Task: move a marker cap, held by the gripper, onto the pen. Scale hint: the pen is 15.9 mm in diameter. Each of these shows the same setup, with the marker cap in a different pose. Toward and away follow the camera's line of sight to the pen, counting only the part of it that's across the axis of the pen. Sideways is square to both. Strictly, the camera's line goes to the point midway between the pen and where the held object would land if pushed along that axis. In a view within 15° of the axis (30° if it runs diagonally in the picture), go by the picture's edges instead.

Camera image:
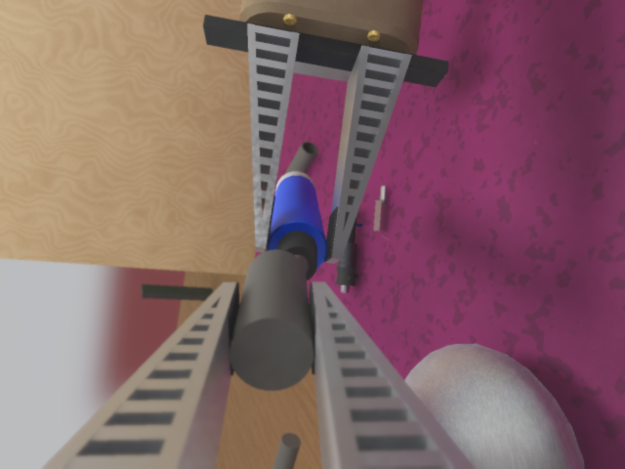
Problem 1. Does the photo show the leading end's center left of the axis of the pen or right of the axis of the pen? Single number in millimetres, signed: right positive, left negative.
-7.4

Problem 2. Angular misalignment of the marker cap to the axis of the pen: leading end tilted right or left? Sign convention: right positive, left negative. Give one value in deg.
-1
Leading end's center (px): (276, 277)
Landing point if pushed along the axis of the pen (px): (276, 277)
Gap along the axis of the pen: 0.3 mm

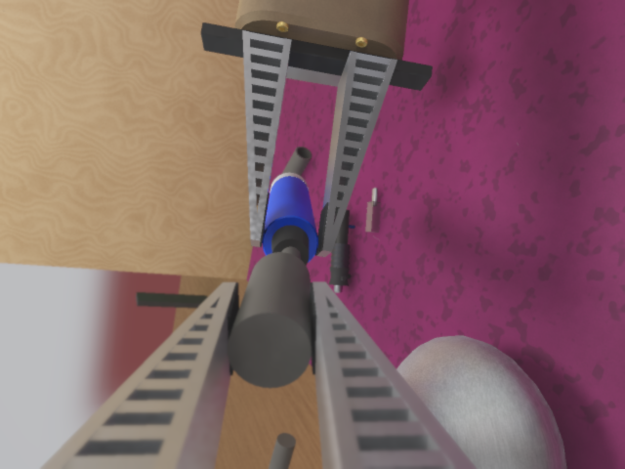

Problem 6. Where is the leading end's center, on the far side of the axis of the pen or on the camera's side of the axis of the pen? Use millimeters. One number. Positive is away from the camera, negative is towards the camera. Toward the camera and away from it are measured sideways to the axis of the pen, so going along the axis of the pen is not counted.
0.7

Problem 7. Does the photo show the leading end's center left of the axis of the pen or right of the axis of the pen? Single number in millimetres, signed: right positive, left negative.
-3.5

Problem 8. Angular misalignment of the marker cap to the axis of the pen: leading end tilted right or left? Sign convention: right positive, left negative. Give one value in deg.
2
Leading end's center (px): (280, 280)
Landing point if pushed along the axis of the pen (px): (281, 268)
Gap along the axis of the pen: 10.6 mm

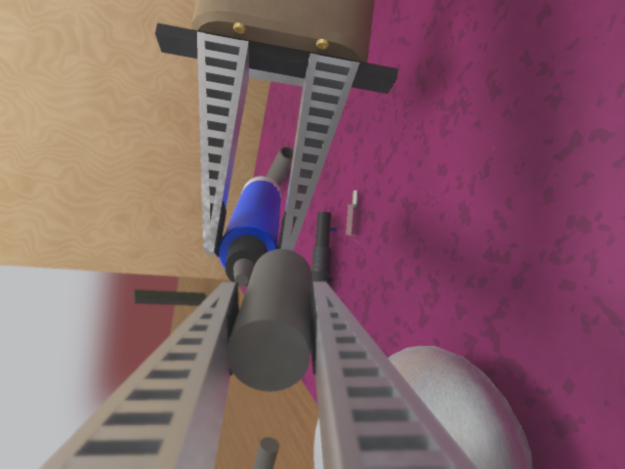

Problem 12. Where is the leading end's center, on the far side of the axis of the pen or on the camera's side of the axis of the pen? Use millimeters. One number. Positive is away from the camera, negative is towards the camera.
-4.8

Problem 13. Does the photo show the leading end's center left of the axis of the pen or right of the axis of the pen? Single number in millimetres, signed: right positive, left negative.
13.8

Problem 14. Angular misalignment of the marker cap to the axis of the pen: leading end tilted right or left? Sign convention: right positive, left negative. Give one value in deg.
3
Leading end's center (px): (282, 276)
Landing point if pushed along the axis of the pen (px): (282, 272)
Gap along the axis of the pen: 3.2 mm

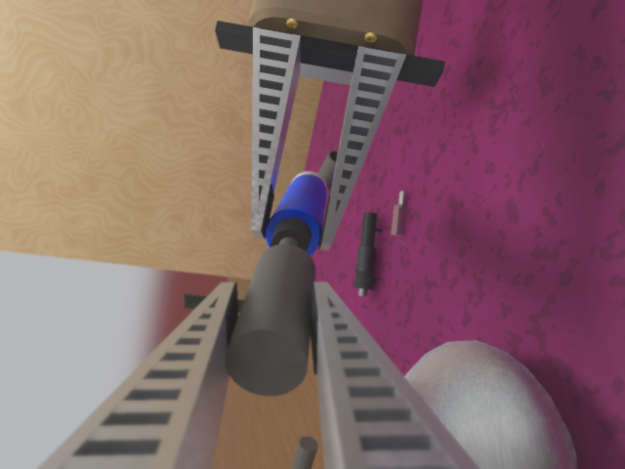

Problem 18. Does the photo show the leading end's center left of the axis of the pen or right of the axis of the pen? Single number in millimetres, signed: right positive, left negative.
1.9

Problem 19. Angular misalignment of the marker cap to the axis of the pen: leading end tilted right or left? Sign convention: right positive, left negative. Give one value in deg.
-3
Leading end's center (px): (286, 270)
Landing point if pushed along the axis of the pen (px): (290, 257)
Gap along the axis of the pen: 13.7 mm

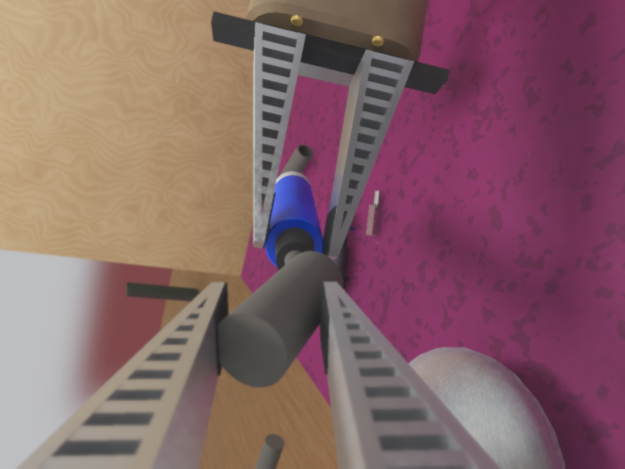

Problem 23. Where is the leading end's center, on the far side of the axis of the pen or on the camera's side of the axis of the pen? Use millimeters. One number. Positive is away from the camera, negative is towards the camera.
1.2

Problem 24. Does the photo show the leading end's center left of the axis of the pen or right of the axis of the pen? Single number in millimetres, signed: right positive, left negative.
6.1

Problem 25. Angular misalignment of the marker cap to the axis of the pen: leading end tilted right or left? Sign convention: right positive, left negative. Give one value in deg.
23
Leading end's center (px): (314, 279)
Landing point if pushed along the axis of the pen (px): (313, 273)
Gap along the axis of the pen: 5.2 mm

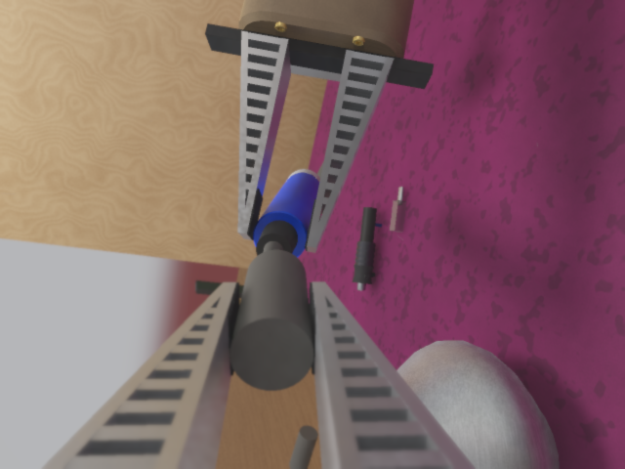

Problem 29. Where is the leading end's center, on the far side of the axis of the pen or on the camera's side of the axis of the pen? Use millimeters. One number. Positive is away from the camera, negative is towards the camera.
-2.6

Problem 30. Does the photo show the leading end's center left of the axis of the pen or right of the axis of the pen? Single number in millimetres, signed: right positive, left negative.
5.1

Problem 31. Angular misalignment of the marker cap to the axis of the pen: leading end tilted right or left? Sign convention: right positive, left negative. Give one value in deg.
-7
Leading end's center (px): (276, 277)
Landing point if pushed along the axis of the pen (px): (283, 260)
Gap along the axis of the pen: 16.3 mm

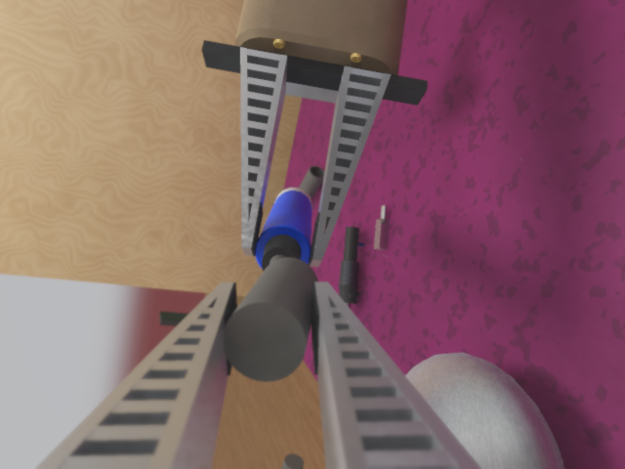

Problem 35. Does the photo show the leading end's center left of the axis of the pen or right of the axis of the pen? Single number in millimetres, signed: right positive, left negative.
4.9

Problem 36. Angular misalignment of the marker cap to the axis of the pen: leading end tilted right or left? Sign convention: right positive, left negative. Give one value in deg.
5
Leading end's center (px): (289, 286)
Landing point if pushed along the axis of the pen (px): (291, 274)
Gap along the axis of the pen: 11.8 mm

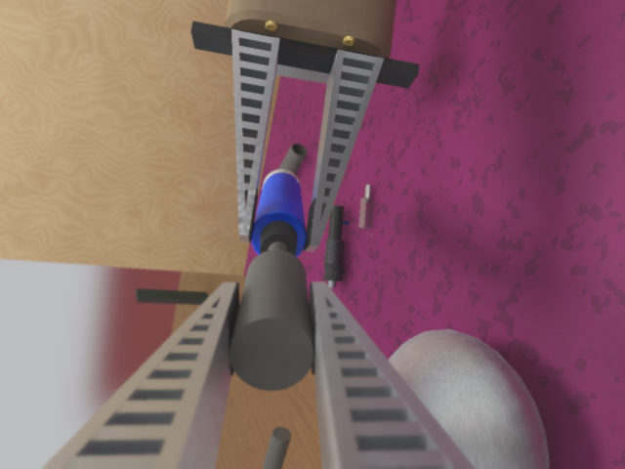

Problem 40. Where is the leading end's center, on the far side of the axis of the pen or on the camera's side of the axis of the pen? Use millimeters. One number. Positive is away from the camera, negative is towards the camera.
0.0

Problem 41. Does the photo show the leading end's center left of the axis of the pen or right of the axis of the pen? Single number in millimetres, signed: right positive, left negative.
0.0

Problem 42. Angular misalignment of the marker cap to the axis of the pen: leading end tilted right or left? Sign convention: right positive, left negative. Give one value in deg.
0
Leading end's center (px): (276, 277)
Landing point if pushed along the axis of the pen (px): (277, 261)
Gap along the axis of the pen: 15.1 mm
